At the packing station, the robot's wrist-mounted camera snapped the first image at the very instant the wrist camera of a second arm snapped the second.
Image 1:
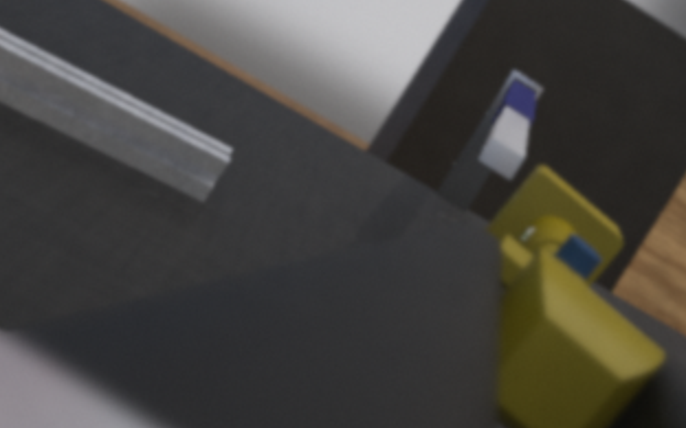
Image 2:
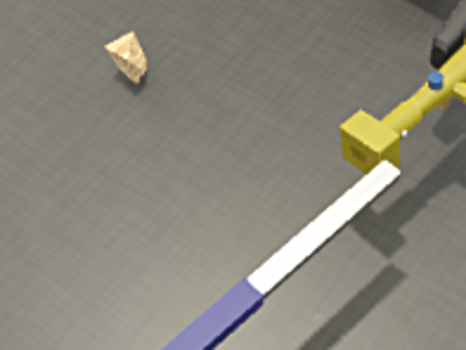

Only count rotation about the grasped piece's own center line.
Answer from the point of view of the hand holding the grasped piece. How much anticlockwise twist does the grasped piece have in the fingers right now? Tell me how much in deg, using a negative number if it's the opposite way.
-8
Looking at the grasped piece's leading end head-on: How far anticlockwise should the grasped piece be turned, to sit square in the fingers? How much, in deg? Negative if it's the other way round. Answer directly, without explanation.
-8
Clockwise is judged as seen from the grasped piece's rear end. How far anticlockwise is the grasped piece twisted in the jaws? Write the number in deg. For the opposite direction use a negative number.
-8
